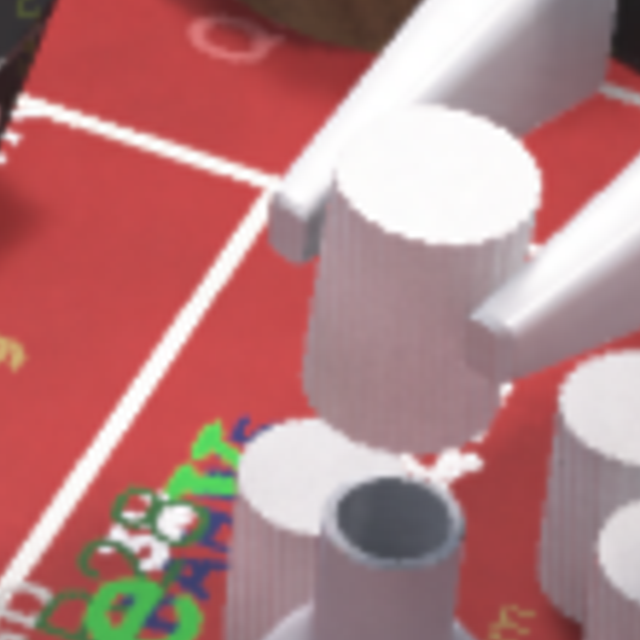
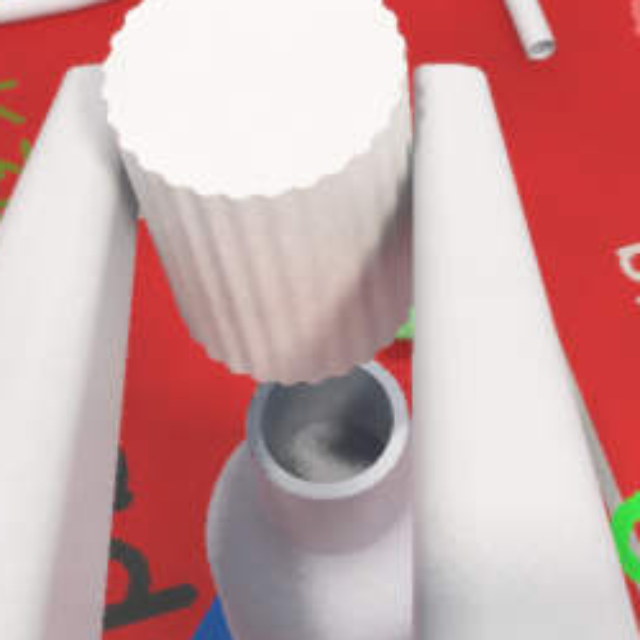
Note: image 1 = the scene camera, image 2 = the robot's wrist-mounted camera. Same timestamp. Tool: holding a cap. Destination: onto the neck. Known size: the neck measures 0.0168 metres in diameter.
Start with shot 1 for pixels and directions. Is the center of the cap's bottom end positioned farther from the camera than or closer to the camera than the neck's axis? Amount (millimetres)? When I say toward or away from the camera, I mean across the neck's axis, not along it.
4.1 mm closer

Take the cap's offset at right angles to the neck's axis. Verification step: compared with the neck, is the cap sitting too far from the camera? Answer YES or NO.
NO

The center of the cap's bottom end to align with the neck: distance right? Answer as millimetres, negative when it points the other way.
0.9
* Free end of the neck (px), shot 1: [393, 518]
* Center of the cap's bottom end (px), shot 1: [400, 386]
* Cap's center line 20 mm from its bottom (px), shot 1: [423, 254]
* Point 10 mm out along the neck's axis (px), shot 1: [400, 455]
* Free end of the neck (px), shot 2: [327, 420]
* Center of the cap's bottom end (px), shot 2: [299, 270]
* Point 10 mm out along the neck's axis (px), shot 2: [322, 377]
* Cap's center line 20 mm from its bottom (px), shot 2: [273, 152]
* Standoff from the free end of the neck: 24.4 mm
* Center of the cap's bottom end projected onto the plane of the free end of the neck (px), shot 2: [313, 385]
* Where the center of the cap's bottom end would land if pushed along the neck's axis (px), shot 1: [383, 541]

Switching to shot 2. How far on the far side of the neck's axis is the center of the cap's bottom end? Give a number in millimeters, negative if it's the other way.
4.1

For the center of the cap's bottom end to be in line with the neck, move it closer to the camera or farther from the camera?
Closer
